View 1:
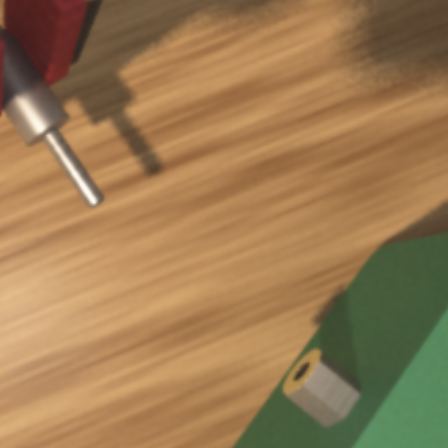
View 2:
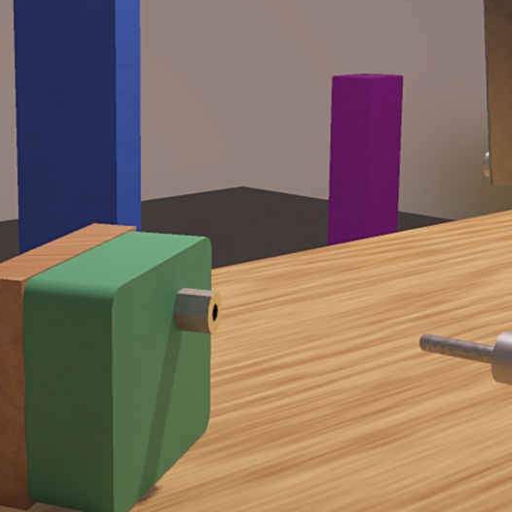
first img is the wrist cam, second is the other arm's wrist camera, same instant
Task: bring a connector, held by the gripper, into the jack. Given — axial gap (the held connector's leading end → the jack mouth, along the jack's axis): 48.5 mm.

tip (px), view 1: (98,205)
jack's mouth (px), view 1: (301,371)
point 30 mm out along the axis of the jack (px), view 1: (172,266)
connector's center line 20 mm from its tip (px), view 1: (43,124)
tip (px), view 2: (421,341)
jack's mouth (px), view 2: (214,312)
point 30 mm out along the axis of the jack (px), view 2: (339,325)
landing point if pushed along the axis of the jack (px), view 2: (214,319)
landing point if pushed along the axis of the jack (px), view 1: (300,368)
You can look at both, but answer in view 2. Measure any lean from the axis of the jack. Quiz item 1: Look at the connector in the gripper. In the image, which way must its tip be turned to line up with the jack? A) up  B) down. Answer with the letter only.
B
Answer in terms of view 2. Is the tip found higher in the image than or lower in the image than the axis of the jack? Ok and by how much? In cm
lower, 0.2 cm
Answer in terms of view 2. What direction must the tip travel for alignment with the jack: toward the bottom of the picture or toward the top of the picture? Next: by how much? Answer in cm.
up, 0.2 cm
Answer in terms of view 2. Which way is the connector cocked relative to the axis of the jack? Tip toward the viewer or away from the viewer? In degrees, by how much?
away, 16.9°
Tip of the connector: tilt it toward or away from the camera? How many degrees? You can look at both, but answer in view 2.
Toward, 16.9°
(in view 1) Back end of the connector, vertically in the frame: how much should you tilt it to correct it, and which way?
17.3°, down
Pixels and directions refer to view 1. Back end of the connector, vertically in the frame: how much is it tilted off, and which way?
17.3°, up
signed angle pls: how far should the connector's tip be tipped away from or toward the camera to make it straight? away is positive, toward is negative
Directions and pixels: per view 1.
+2.7°
